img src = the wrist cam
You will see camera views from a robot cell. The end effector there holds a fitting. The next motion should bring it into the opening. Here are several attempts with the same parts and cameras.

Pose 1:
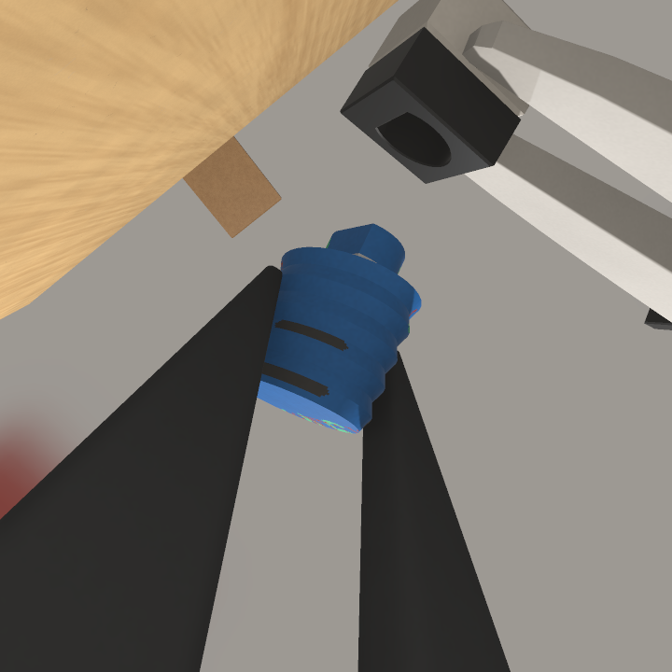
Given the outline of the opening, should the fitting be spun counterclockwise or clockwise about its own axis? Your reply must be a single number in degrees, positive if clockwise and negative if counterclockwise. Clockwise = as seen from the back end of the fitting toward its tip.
-9
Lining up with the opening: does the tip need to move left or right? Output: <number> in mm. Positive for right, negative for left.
-2.9
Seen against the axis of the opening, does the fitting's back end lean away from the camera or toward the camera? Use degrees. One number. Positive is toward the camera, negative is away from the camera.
9
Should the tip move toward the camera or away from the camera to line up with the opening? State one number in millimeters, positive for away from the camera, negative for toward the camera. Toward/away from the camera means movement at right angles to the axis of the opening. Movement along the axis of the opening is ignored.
3.7
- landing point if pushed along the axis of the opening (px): (430, 139)
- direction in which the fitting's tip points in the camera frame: [0.41, -0.87, 0.25]

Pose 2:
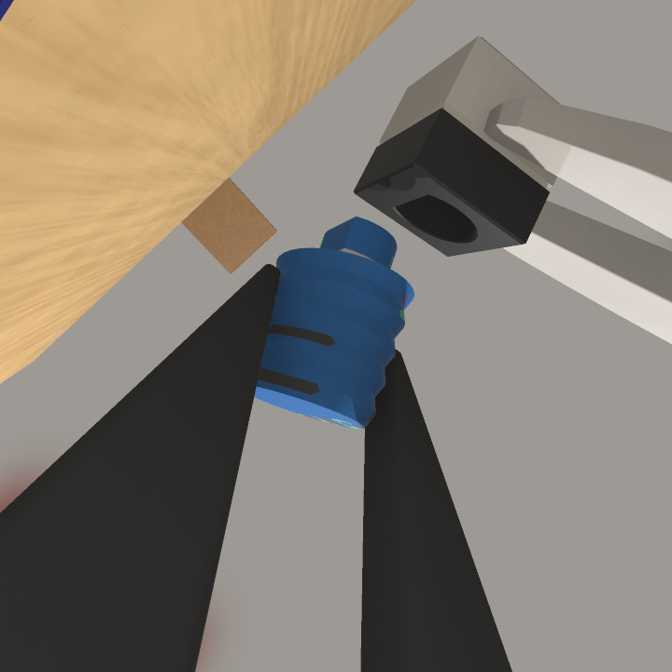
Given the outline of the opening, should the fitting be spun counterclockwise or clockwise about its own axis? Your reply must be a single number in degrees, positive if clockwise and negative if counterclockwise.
-2
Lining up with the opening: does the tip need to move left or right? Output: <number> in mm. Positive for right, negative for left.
9.8
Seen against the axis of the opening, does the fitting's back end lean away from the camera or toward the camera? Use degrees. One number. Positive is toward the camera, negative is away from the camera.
4
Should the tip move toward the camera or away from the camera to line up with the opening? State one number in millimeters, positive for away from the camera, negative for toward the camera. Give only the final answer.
-0.9
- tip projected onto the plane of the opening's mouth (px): (380, 193)
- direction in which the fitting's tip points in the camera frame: [0.32, -0.92, 0.22]

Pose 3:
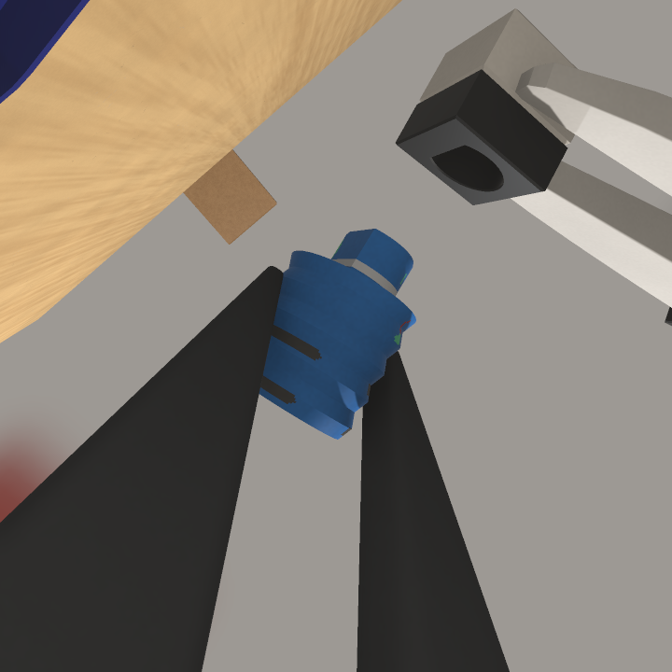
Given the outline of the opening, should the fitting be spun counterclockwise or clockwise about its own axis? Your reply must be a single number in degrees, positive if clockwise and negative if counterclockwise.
0
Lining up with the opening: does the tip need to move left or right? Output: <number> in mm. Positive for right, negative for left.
6.9
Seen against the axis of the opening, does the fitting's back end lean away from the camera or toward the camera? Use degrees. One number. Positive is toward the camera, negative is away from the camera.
-1
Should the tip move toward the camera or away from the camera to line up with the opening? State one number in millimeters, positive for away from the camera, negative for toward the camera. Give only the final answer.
15.2
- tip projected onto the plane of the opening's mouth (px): (451, 113)
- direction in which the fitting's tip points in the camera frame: [0.52, -0.85, 0.09]

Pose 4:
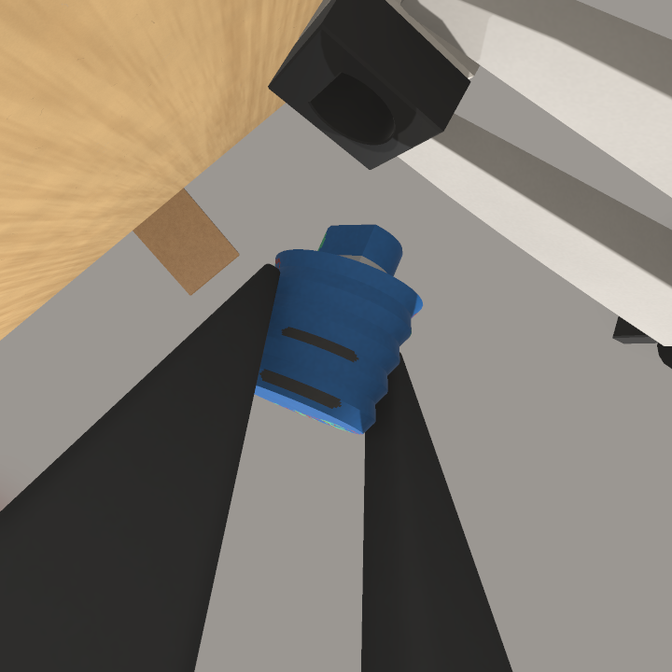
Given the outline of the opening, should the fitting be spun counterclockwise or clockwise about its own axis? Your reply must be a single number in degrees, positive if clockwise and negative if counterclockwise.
-18
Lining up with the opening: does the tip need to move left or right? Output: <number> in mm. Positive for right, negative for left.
-12.6
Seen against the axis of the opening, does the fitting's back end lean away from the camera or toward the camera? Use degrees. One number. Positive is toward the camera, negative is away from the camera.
0
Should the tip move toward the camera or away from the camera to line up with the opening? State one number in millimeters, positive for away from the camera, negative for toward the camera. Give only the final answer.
-8.8
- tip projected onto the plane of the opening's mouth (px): (401, 174)
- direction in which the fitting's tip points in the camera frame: [0.39, -0.90, 0.20]

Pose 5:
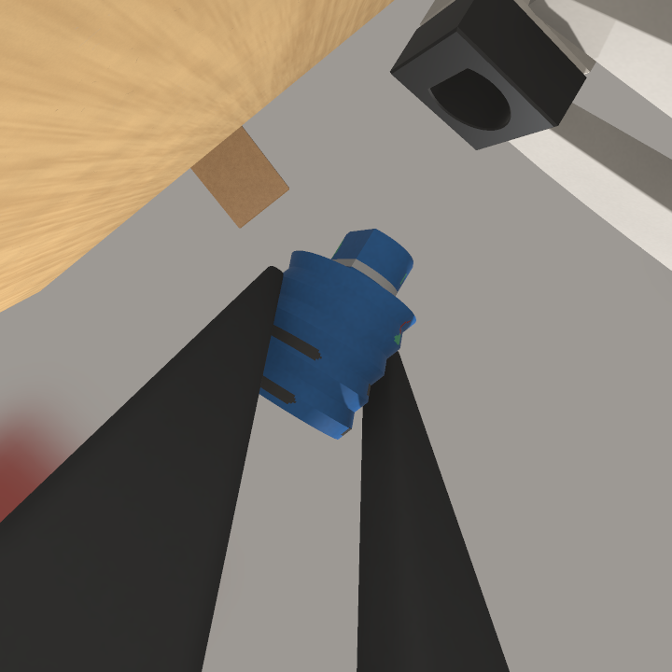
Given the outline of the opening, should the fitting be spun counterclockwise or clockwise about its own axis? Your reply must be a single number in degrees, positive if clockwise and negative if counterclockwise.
0
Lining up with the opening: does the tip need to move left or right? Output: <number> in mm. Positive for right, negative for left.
0.0
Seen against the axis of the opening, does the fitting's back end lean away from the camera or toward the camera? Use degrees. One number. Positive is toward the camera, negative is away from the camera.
0
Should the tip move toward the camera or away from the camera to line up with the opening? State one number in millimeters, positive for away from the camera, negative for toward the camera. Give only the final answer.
0.0
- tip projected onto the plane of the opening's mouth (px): (467, 98)
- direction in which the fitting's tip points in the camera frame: [0.52, -0.85, 0.09]

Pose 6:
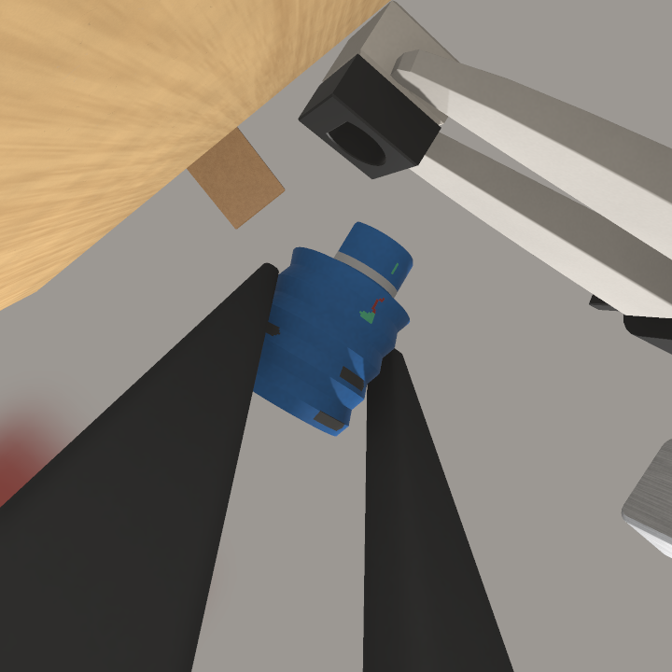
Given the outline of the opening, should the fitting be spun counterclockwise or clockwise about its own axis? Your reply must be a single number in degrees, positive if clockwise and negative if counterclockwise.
30
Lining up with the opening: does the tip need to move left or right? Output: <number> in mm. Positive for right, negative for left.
-13.8
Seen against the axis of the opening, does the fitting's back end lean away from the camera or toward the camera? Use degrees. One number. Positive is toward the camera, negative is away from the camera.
0
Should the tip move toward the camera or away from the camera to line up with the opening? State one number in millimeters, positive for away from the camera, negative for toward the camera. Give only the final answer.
30.9
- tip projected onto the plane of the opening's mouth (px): (451, 124)
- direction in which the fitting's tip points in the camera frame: [0.51, -0.86, 0.09]

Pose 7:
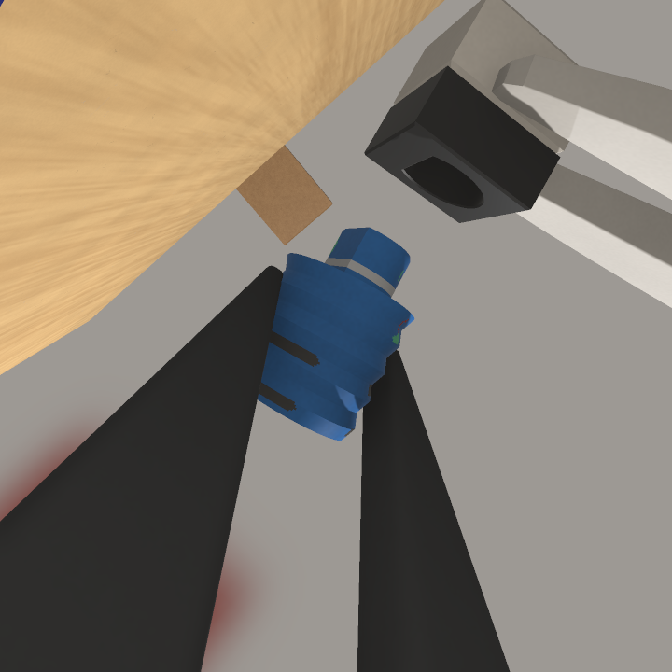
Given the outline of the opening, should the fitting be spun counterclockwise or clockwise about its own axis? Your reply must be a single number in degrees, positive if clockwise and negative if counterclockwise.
-5
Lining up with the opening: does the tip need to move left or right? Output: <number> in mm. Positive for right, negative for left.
4.4
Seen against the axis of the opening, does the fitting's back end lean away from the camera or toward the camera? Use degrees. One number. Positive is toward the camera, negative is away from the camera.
-2
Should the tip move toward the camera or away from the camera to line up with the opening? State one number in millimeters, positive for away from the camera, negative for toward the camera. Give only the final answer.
0.4
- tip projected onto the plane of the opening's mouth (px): (417, 166)
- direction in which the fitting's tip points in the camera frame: [0.48, -0.88, 0.04]

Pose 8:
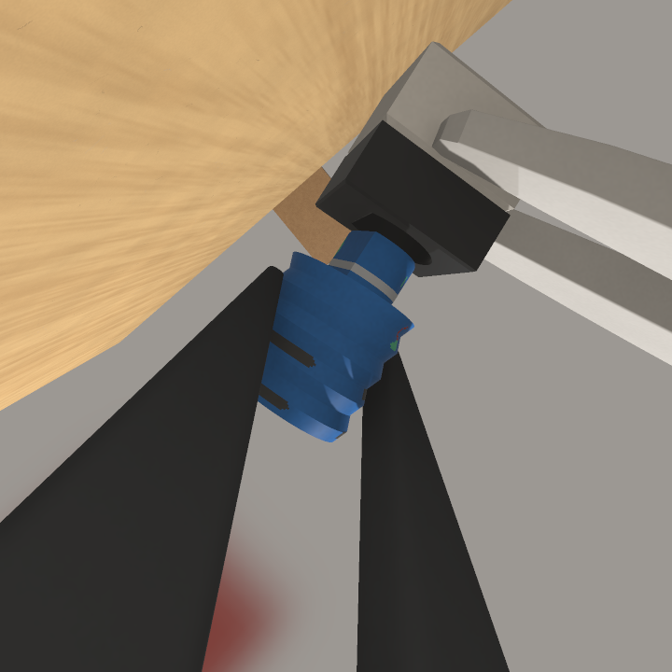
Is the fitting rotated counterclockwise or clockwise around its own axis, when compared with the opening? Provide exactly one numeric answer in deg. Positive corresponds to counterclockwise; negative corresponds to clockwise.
-9
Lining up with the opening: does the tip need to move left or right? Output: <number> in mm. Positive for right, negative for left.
0.2
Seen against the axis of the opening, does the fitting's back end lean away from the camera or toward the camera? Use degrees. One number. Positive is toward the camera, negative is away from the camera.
-3
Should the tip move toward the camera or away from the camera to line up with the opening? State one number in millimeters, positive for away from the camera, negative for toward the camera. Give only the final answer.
-4.3
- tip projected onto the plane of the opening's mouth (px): (382, 241)
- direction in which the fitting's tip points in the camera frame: [0.54, -0.84, 0.02]
